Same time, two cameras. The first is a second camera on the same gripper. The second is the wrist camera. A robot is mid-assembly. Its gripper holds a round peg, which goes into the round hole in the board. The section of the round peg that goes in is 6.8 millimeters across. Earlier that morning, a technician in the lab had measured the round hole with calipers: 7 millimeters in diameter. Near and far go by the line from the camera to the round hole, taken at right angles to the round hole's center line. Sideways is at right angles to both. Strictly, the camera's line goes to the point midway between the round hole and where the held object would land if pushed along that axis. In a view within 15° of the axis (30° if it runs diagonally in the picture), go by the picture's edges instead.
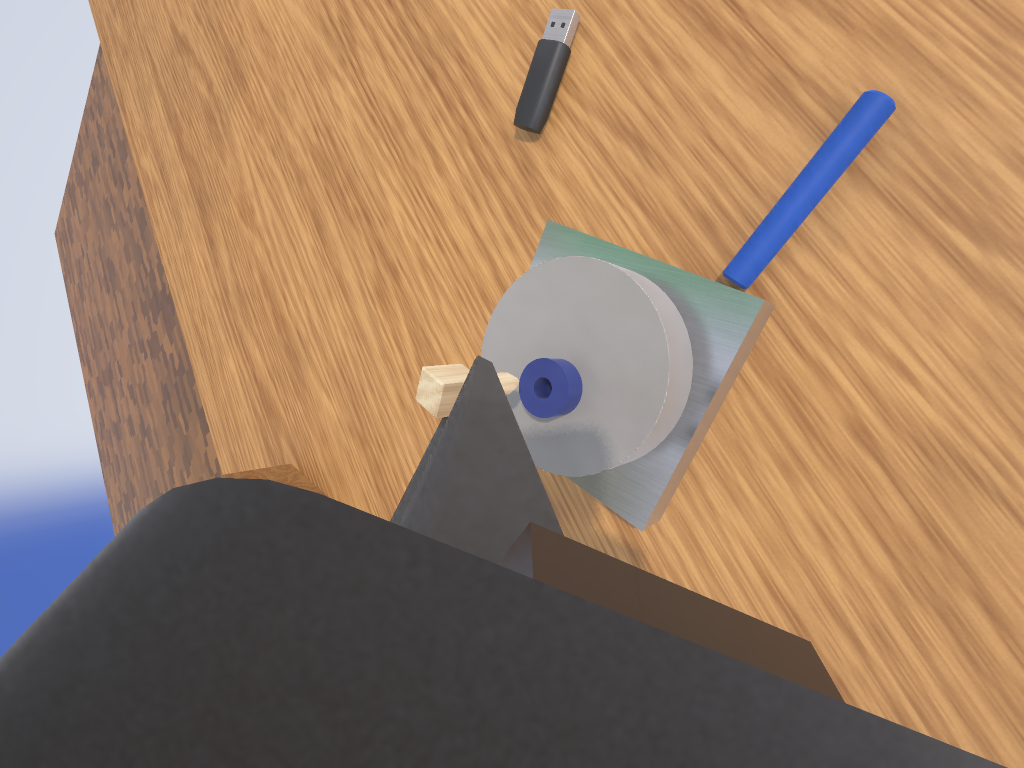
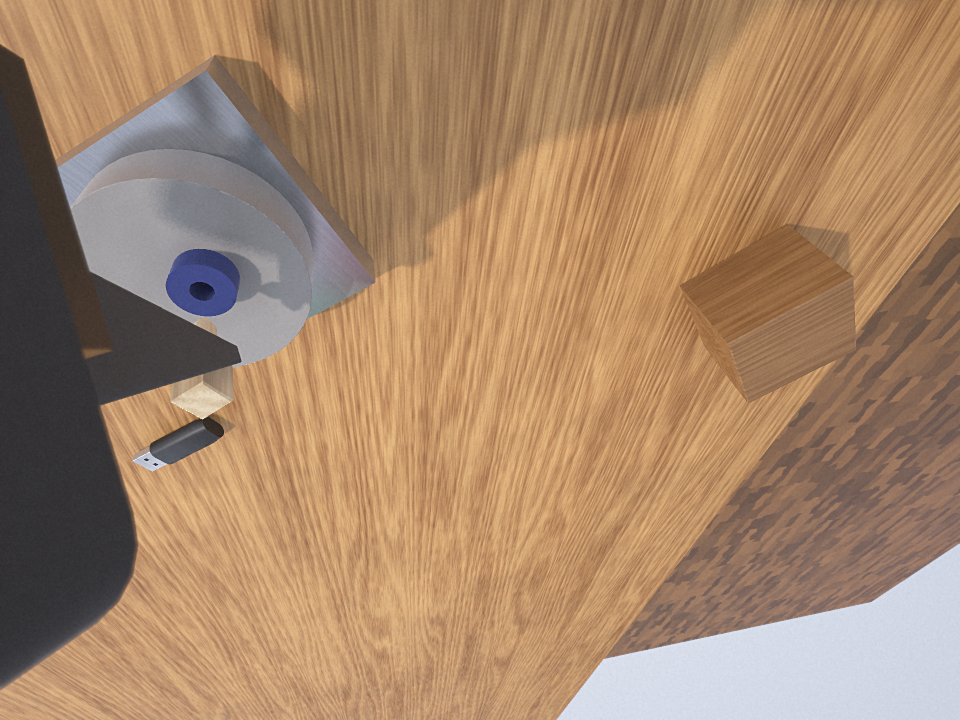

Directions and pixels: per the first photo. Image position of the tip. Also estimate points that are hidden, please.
[515, 382]

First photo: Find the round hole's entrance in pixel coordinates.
[542, 388]

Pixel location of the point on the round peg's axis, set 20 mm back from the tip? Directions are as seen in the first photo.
[464, 388]

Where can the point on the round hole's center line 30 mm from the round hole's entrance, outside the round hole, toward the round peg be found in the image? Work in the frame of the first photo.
[480, 392]

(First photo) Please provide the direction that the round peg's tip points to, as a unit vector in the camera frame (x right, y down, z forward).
[0.71, -0.09, 0.70]

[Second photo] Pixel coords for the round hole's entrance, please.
[202, 291]

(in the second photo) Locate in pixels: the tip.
[203, 321]

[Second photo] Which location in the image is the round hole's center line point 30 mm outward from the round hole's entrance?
[181, 358]

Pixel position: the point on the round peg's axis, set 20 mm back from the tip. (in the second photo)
[203, 368]

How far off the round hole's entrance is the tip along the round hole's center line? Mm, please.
10.4 mm

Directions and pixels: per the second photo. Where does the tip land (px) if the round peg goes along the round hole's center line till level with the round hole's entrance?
[209, 300]

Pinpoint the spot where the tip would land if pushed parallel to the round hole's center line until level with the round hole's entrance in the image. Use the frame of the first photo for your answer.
[535, 381]

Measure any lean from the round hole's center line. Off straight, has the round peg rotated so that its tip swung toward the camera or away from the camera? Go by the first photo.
Toward the camera

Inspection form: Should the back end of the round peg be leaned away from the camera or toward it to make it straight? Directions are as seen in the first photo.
The back end should be leaned 8° toward the camera.

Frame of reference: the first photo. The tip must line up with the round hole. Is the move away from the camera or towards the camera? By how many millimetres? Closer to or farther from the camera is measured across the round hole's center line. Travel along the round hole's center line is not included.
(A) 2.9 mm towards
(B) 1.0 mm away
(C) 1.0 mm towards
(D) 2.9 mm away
A

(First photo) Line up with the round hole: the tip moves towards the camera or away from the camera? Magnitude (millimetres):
2.9 mm towards

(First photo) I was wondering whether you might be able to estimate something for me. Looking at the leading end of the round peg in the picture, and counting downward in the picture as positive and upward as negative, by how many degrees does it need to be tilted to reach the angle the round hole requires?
+3°

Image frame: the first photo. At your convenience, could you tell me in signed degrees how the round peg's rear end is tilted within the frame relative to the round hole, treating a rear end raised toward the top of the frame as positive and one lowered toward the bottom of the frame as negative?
-3°

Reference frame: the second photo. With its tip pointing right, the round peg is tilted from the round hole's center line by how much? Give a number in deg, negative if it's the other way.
-8

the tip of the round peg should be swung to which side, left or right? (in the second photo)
right
